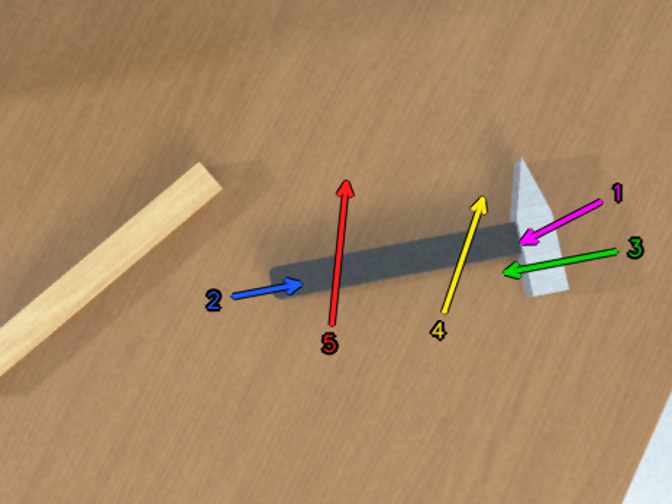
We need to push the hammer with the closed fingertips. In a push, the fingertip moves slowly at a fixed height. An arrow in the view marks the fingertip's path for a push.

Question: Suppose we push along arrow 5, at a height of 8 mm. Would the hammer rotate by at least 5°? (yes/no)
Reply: yes
